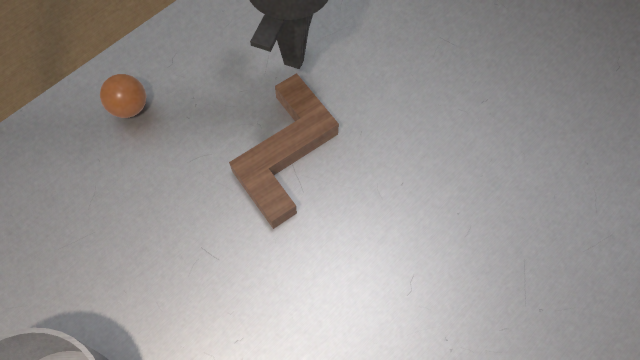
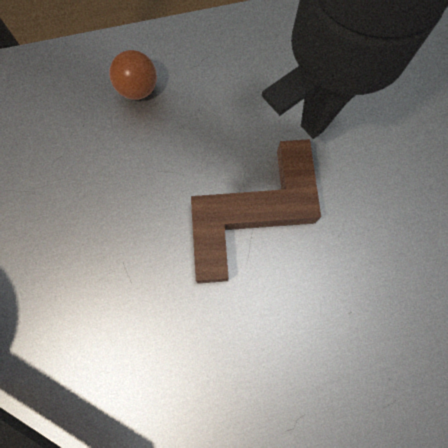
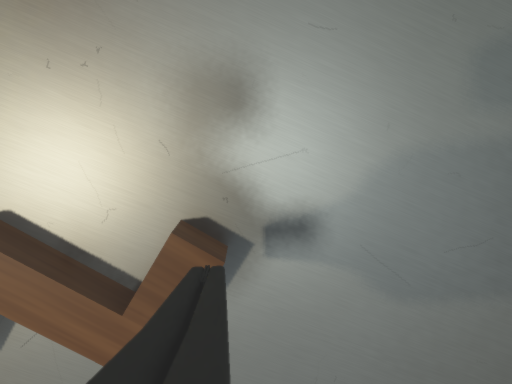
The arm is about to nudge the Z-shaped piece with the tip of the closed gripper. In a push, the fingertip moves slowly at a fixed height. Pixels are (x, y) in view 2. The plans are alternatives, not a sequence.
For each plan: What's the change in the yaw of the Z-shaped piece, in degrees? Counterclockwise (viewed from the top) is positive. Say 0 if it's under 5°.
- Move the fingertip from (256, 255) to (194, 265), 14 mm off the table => -17
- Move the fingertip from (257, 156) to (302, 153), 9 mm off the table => -17
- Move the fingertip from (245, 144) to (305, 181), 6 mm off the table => -24
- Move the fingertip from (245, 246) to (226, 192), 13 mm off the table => -30
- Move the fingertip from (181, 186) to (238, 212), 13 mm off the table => 21
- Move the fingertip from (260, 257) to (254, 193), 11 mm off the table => 0
